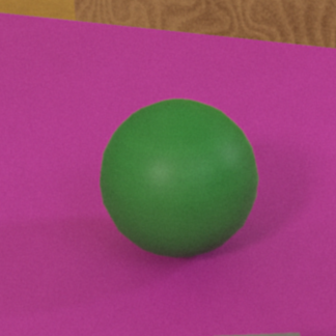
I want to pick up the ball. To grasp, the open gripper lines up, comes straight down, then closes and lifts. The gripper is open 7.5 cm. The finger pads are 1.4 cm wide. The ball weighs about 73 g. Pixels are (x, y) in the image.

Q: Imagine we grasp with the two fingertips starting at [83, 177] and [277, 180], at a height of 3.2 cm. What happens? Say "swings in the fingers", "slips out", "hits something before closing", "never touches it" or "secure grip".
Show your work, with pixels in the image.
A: Way in: clear.
The fingers overlap it by 2.9 cm from their tips.
Width at the pads: 6.1 cm
Once gripped, the pads press on it about 10° from head-on.
Weight: about 73 g
Center of mass: [179, 178], 0.3 cm horizontally from the middle of where it's gripped
The pads can hold that.
Answer: secure grip
